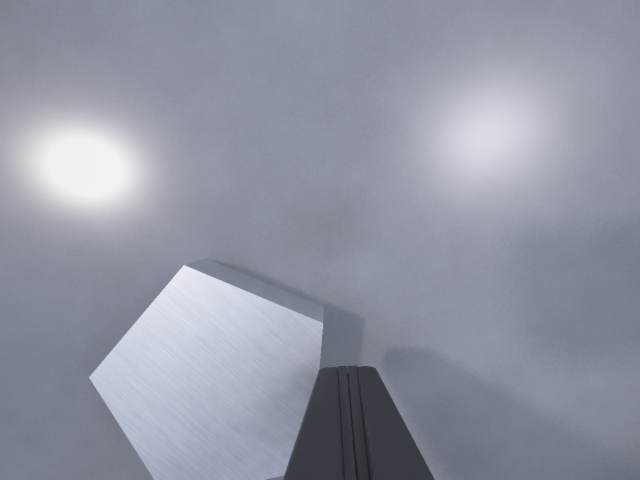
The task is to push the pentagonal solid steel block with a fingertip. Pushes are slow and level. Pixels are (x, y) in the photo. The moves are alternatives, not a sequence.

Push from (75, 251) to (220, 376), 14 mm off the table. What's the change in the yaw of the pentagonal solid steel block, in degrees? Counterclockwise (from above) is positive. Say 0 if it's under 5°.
0

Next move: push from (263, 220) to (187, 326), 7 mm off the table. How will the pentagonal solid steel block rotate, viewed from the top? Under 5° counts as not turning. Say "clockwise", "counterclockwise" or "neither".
counterclockwise

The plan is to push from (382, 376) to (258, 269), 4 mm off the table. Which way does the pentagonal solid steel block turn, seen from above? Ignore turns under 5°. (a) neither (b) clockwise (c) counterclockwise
c

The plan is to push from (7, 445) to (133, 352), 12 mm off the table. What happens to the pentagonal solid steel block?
It slides, and turns clockwise by about 15° (seen from above).

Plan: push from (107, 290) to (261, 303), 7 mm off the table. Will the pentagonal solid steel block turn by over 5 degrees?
Yes.

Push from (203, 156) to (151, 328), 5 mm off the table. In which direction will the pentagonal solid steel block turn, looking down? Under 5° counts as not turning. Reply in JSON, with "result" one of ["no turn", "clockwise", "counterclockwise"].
{"result": "counterclockwise"}
